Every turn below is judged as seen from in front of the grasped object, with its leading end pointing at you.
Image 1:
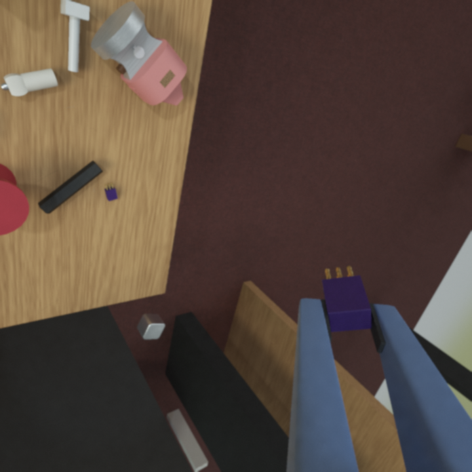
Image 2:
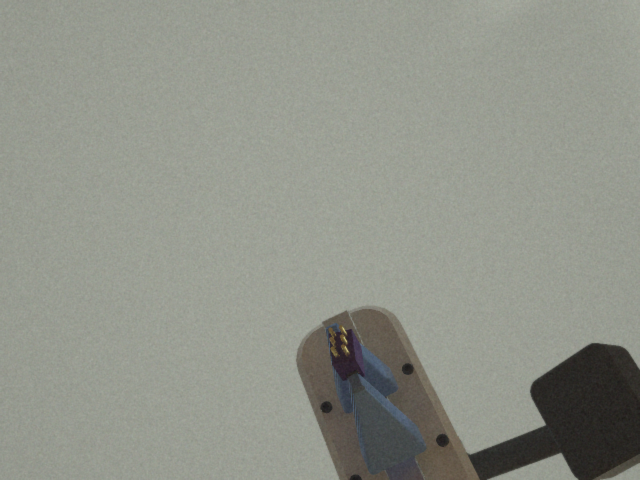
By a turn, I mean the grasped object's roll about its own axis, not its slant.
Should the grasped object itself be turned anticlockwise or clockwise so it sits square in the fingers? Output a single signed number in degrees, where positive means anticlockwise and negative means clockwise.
15
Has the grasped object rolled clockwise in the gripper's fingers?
Yes
